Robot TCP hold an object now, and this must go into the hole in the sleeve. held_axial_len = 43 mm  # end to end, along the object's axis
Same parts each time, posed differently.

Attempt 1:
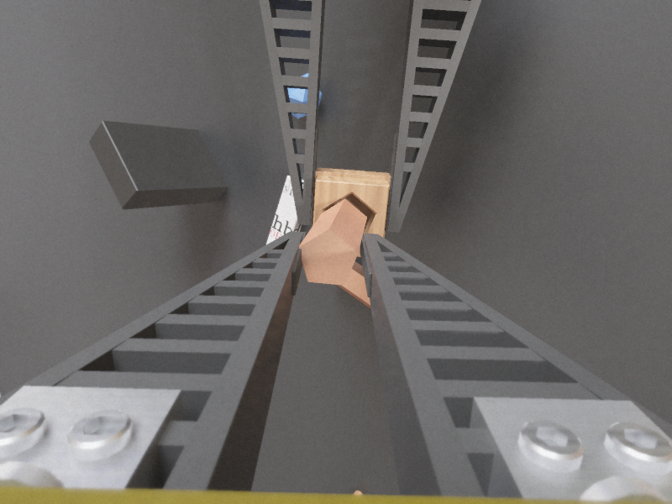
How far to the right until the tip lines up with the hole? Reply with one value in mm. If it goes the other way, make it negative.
2.0
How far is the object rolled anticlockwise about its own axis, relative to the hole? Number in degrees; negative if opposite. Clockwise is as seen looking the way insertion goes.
1.1
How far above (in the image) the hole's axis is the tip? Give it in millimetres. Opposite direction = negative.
0.1
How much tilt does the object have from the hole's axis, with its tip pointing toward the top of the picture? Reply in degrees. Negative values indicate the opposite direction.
0.9
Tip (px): (343, 222)
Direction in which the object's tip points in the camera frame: [0.13, -0.31, 0.94]

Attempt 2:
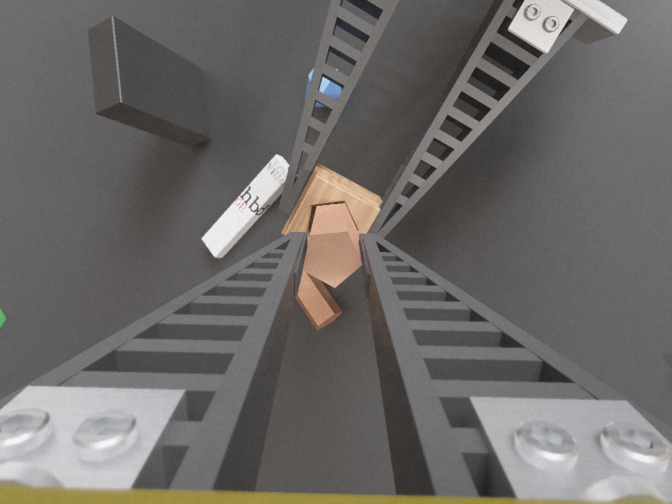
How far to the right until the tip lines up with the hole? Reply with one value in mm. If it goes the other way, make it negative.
-0.9
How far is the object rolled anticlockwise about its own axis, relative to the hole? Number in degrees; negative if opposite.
-1.7
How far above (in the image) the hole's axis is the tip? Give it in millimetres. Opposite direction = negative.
1.5
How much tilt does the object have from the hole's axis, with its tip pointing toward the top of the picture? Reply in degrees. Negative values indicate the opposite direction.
0.0
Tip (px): (332, 223)
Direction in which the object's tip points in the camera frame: [0.01, -0.29, 0.96]

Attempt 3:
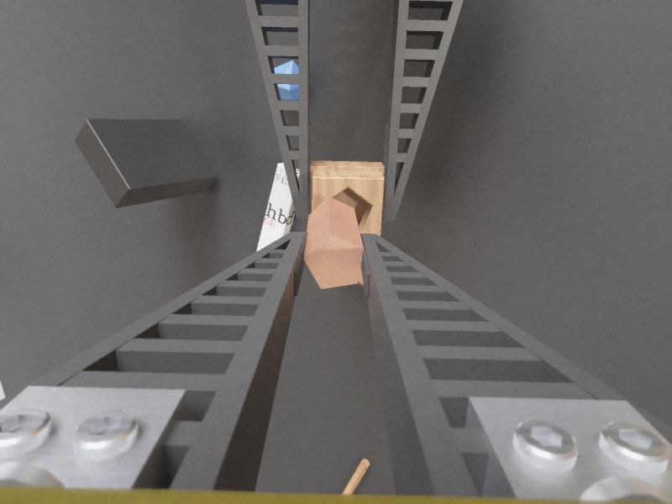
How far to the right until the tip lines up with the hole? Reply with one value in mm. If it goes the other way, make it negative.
5.7
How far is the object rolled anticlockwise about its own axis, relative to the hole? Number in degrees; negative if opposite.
10.3
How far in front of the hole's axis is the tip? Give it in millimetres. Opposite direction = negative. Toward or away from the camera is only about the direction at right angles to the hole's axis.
1.1
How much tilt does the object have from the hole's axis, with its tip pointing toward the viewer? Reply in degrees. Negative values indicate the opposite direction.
-0.4
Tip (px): (332, 219)
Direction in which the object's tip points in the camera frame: [-0.02, -0.36, 0.93]

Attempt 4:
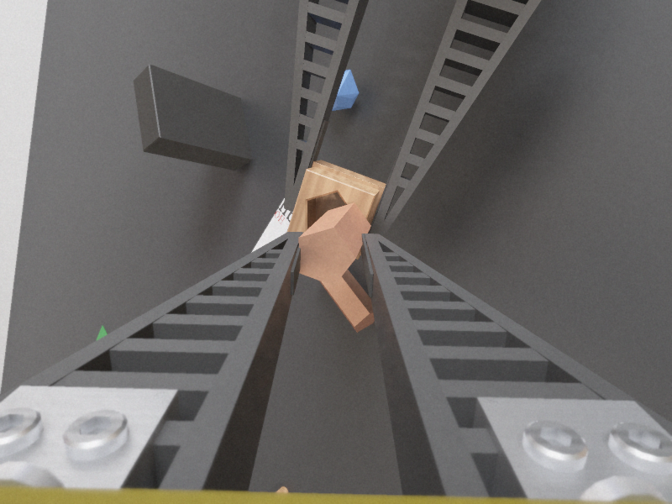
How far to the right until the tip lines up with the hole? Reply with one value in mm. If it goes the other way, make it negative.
-7.5
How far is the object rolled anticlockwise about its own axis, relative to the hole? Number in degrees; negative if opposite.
1.0
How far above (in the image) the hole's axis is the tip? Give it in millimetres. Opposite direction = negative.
-2.2
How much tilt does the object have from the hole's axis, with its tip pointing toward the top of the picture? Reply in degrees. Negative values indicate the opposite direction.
0.8
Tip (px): (347, 225)
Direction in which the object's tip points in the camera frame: [0.18, -0.27, 0.95]

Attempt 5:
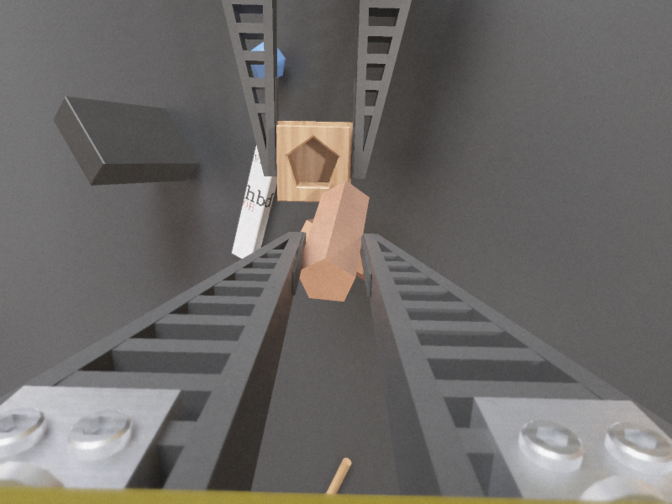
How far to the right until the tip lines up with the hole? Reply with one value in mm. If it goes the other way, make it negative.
-12.4
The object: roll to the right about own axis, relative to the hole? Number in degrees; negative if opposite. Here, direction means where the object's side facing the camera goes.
0.0
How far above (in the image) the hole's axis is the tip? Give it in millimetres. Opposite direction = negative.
-12.1
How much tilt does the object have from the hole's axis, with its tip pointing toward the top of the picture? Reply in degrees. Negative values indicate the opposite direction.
22.0
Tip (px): (345, 202)
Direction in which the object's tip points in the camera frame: [0.15, -0.62, 0.77]

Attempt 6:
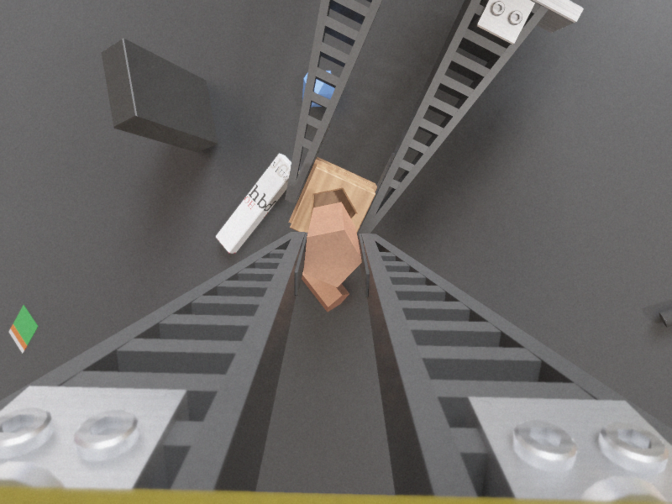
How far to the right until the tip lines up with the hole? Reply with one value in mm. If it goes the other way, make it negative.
0.1
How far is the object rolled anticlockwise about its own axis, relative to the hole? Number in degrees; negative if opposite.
0.0
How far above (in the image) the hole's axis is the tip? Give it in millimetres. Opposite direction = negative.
0.3
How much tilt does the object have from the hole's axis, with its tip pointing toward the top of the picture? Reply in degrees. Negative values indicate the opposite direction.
0.0
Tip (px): (331, 223)
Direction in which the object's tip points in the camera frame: [0.00, -0.29, 0.96]

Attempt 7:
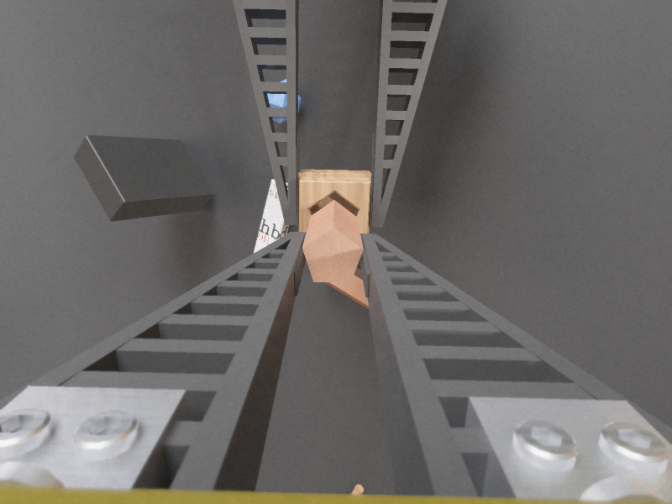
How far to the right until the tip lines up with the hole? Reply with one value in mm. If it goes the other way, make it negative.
0.0
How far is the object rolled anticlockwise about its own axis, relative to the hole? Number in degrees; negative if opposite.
0.0
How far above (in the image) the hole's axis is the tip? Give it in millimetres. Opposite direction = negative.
0.0
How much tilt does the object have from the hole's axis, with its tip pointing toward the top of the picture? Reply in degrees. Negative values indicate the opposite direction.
0.0
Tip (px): (333, 223)
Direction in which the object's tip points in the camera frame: [0.01, -0.29, 0.96]
